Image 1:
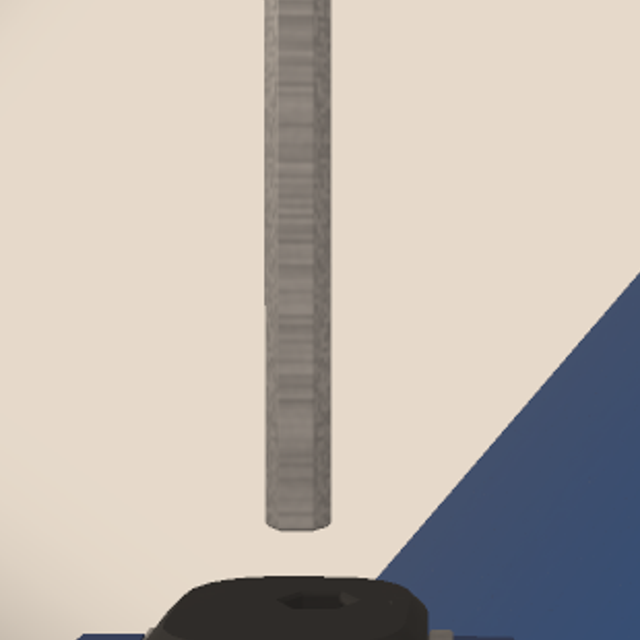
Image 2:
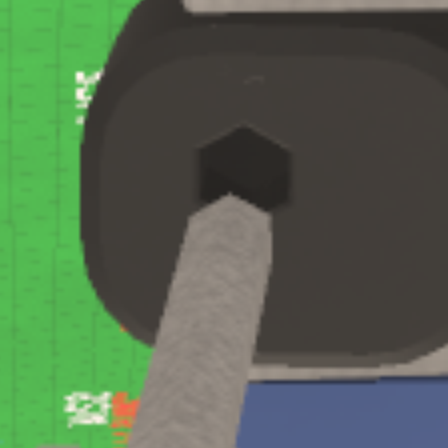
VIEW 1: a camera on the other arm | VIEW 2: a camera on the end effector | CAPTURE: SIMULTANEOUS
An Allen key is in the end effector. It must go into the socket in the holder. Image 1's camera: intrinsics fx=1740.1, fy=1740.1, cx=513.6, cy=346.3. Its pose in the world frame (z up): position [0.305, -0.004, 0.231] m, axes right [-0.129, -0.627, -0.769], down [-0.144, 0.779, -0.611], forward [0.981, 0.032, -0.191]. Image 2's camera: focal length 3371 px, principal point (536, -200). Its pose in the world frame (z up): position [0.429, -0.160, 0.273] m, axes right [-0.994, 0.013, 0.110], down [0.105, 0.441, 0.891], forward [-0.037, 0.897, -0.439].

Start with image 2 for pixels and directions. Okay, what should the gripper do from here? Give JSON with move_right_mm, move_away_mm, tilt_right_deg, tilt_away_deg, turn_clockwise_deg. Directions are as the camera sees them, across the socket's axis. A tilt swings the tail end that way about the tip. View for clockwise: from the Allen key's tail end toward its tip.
{"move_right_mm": -0.1, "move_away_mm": -1.6, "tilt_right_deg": 0, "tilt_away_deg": 0, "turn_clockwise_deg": 2}
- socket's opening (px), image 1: (317, 599)
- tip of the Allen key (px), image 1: (298, 527)
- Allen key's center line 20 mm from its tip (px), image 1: (297, 276)
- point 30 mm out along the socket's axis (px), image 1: (317, 224)
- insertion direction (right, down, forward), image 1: [-0.01, 1.00, 0.09]
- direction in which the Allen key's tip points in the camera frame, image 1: [-0.01, 1.00, 0.09]
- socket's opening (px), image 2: (243, 176)
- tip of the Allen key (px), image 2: (231, 235)
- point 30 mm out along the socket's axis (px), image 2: (197, 369)
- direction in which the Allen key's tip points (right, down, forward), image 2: [-0.01, -0.21, 0.98]
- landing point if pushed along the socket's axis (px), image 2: (239, 201)
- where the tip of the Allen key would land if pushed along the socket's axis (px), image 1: (298, 599)
